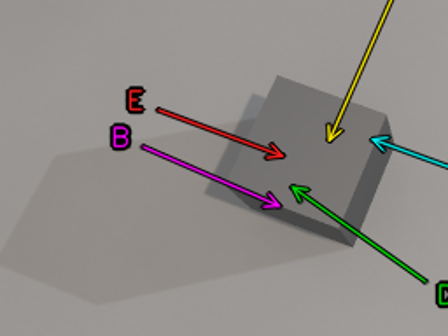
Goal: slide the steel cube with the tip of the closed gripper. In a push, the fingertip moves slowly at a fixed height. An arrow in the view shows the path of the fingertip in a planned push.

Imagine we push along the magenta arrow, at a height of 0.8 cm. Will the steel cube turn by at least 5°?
Yes
